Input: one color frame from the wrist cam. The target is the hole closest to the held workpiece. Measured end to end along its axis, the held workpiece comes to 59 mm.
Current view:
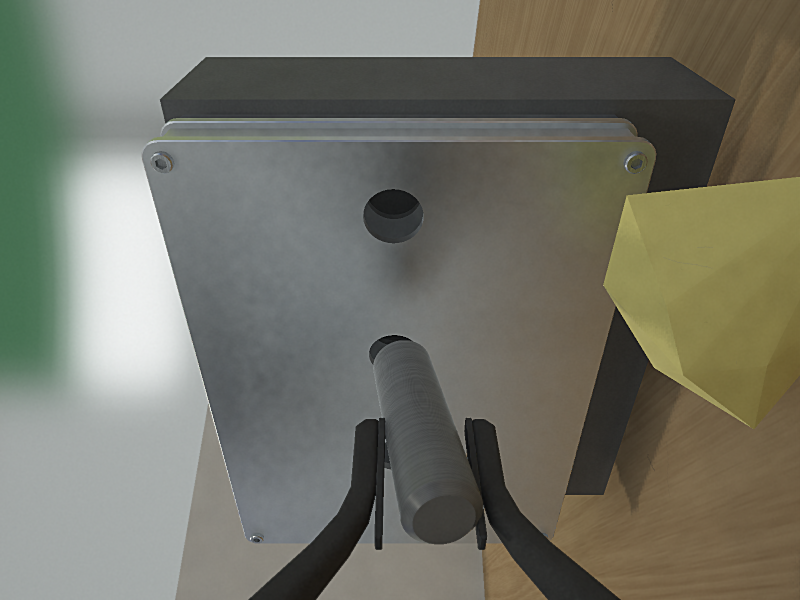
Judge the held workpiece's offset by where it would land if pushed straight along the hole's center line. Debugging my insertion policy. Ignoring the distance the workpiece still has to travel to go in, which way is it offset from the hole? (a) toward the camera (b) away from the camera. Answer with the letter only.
a
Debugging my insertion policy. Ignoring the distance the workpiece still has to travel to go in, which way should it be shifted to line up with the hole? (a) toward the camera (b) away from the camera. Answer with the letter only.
b
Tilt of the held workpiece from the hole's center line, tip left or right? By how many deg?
left, 8 deg
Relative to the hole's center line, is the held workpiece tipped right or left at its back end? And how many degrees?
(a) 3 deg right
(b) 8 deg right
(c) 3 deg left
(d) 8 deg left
b
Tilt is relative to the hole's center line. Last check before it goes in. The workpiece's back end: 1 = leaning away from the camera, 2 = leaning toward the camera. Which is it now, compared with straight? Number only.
2
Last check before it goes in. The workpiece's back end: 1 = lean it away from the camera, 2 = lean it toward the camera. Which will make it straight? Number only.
1
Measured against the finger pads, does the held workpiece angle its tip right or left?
left
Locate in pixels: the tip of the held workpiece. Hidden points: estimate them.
(401, 362)
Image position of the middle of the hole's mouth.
(394, 354)
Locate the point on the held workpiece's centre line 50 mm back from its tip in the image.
(435, 486)
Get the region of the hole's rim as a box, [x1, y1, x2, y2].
[368, 335, 419, 373]
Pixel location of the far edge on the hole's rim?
(394, 373)
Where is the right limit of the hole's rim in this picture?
(419, 355)
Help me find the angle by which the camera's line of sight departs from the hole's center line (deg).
41 deg
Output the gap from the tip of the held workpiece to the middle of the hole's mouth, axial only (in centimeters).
2.07 cm
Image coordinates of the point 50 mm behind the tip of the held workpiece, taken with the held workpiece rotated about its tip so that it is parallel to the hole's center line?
(401, 523)
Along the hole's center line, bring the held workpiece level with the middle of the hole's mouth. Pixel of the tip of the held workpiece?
(401, 317)
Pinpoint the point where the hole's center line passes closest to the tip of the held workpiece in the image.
(393, 401)
